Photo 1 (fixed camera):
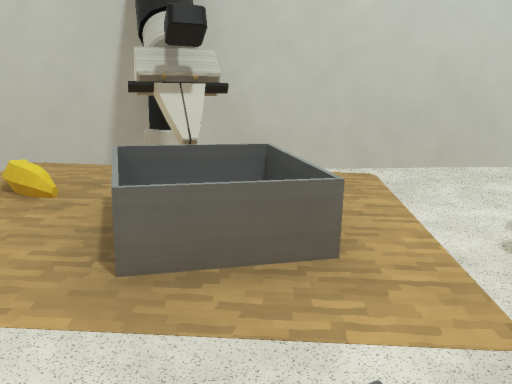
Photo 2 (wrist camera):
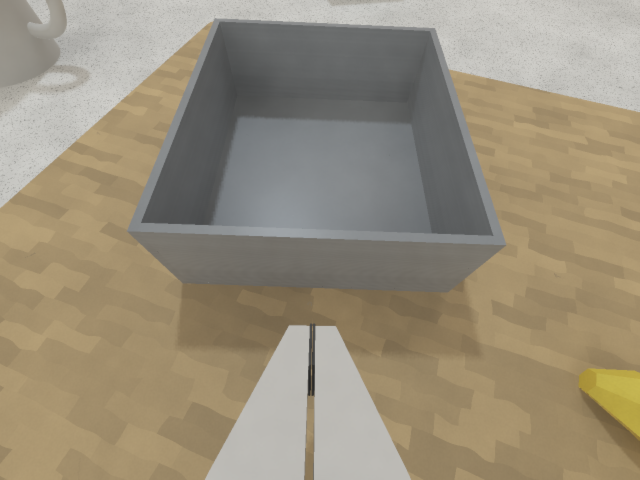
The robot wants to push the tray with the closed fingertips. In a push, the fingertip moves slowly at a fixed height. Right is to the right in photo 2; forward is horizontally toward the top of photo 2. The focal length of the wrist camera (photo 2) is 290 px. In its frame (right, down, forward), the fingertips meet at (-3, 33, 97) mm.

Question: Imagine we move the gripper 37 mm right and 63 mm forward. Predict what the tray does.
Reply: It slides, and turns counterclockwise by about 15° (seen from above).

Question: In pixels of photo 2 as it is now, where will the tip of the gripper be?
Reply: (396, 191)

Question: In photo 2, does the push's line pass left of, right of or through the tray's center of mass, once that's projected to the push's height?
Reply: Right of it

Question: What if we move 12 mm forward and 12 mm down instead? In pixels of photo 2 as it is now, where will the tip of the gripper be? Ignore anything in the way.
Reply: (312, 312)

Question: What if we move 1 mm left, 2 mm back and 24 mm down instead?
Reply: (310, 356)
